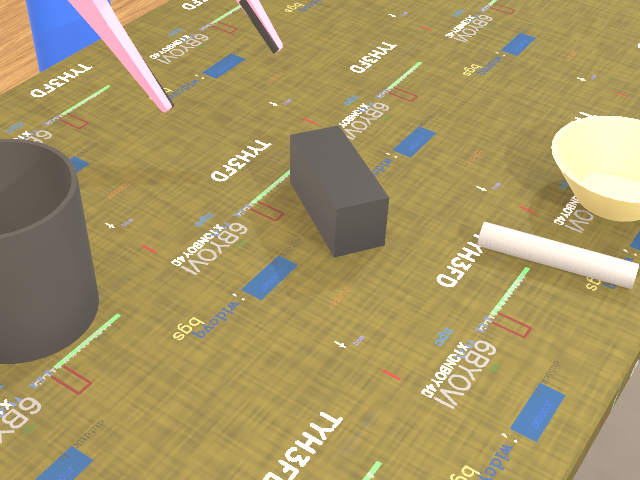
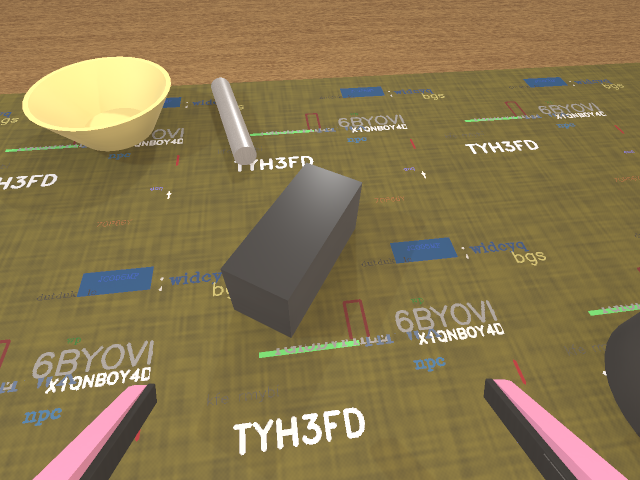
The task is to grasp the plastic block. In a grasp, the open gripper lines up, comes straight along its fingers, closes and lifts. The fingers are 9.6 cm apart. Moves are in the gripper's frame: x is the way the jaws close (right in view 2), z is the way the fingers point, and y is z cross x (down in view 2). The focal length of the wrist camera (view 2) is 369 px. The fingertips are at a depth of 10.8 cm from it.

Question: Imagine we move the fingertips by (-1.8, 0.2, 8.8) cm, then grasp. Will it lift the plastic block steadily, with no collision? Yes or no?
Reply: Yes
